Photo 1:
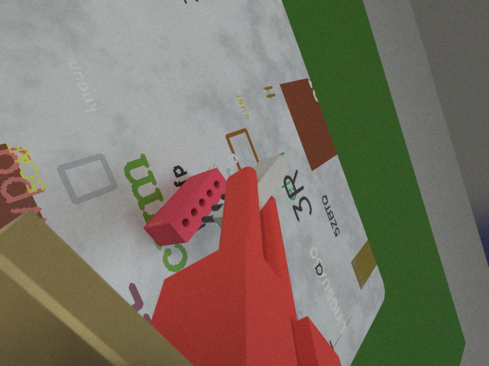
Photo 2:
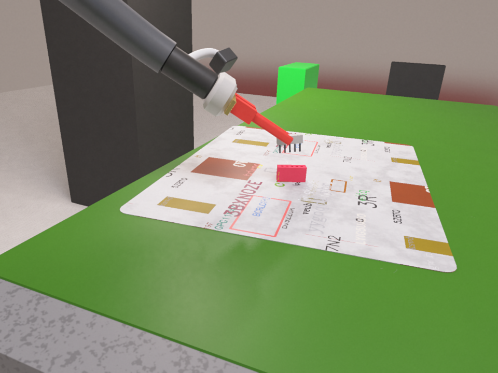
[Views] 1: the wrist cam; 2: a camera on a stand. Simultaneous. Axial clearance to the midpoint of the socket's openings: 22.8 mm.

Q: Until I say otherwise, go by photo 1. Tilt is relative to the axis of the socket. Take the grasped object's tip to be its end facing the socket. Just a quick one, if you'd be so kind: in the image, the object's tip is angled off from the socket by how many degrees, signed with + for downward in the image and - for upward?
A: -3.5°
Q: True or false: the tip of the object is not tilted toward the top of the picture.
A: False
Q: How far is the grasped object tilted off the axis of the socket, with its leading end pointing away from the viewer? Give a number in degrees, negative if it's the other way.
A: 5.0
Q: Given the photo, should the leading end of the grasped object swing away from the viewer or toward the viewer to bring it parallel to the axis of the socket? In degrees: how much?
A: 5.0° toward
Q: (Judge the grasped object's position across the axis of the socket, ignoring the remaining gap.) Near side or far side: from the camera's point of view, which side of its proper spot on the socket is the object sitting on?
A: Near side
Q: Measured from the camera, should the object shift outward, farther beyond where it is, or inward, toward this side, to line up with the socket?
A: Outward
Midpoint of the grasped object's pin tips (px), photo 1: [223, 196]
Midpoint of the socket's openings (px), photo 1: [202, 202]
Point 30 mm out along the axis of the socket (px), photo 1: [241, 192]
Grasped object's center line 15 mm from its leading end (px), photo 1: [243, 193]
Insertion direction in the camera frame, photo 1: [-0.71, 0.20, 0.67]
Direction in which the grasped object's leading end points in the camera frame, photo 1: [-0.67, 0.13, 0.73]
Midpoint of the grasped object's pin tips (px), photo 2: [289, 152]
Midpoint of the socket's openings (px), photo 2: [291, 166]
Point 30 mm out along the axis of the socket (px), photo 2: [293, 148]
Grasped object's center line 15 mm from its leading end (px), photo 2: [289, 143]
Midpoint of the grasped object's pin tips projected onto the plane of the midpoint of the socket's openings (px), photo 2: [288, 165]
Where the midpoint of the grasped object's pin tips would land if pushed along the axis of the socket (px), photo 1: [194, 204]
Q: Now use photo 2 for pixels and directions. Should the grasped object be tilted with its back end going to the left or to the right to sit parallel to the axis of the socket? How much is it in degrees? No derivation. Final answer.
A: 5.9° right
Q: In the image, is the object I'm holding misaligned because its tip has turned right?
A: Yes
